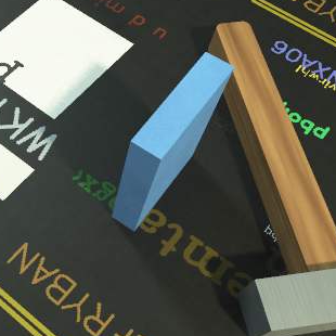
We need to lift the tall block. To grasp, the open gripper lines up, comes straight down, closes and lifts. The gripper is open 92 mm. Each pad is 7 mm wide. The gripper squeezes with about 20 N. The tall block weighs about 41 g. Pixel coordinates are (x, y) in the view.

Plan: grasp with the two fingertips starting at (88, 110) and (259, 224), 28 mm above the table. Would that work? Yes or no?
Yes
